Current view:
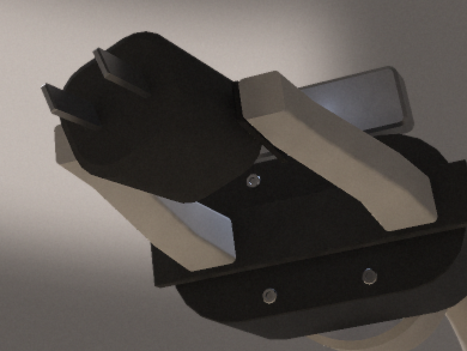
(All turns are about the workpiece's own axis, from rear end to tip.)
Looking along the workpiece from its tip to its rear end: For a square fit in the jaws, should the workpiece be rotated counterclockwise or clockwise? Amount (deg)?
18.5 deg clockwise
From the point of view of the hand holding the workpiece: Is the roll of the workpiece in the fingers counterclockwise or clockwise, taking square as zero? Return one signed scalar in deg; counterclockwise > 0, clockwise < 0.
-18.5
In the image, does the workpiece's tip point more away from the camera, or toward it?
Toward
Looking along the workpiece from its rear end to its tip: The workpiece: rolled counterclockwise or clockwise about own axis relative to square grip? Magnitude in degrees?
18.5 deg clockwise
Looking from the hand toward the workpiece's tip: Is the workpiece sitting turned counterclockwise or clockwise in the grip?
Clockwise
